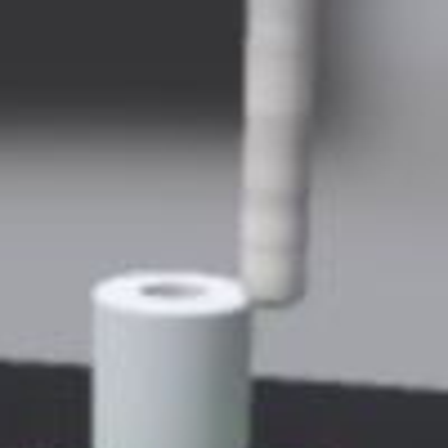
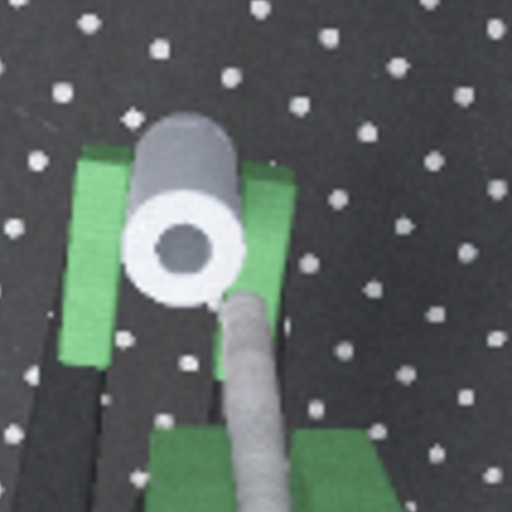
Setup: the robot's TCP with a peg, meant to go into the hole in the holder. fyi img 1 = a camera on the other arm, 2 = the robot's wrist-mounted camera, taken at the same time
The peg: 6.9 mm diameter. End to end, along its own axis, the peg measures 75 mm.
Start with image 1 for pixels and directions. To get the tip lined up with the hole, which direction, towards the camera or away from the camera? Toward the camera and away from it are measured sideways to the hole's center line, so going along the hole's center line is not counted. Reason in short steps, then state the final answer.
Image 1: tip at (272, 304), hole at (174, 290)
Image 2: tip at (243, 308), hole at (183, 249)
Let g be the gap along the axis, d the offset away from image 1's camera, and s the offset to the right in image 1
s ≈ 10.7 mm
In image 1 it looks -1.1 mm out along the axis: 0.97 g + 0.23 d - 0.01 s = -1.1
In image 2 it looks 8.4 mm out along the axis: 0.37 g - 0.91 d + 0.21 s = 8.4
Solving: g = 0.5 mm, d = -6.5 mm
So: Away
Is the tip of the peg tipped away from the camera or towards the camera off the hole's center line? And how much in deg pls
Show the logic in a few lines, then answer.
If it were straight, the peg would be seen about 76° from end-on
It's seen about 76° from end-on
Its rear end leans 76 - 76 = 0°
So: 0 deg
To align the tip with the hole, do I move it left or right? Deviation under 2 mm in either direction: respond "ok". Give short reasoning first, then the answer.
Tip at (272, 304), hole at (174, 290)
Gap along the axis ≈ 0.5 mm
Pushed straight in, it lands at (272, 308)
Its miss has a component of 98.3 px right
Scale that way ≈ 9.18 px/mm
Offset = 98.3 / 9.18 = 10.7 mm
So: Left
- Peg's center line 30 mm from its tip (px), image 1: (282, 18)
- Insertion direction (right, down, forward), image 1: [0.00, 0.94, 0.34]
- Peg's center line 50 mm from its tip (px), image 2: (260, 494)
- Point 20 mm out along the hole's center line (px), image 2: (183, 307)
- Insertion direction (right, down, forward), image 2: [-0.01, -0.49, 0.87]
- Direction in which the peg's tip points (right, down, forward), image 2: [-0.01, -0.49, 0.87]
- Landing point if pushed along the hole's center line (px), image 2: (243, 307)
